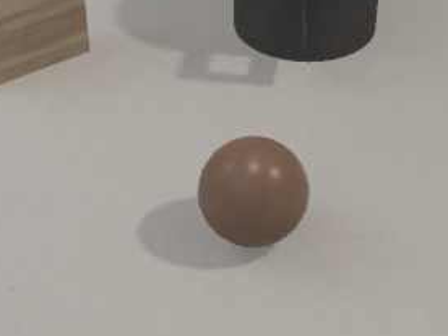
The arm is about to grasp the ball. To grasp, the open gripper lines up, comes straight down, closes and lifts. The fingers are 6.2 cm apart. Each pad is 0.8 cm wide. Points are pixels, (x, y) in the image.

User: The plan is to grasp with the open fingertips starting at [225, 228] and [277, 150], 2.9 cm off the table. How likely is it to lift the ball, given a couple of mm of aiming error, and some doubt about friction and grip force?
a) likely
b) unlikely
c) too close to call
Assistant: a
